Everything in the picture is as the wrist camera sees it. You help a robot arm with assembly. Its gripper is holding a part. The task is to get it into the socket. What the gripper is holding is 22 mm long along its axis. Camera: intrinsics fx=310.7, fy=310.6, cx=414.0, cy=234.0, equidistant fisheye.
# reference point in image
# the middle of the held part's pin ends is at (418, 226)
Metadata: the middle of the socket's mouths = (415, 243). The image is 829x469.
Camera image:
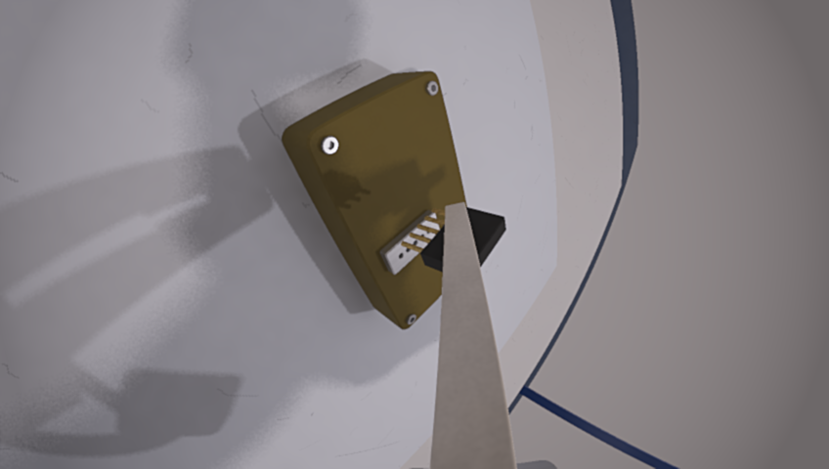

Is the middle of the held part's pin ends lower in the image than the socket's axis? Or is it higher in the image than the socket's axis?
higher
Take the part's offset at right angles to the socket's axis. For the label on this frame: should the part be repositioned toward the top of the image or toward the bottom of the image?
Bottom
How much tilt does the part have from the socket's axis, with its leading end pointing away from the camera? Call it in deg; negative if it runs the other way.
-2.9
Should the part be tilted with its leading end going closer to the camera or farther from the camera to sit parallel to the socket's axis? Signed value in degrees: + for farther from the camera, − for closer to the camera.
+2.9
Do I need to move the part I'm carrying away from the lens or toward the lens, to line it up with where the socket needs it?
I need to move it away from the lens.
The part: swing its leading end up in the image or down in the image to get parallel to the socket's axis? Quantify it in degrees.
up, 5.1°
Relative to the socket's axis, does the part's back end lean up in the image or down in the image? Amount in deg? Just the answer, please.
up, 5.1°
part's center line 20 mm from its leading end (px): (482, 246)
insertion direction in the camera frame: [-0.68, -0.32, 0.65]
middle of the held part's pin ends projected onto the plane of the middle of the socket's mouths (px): (387, 212)
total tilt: 5.9°
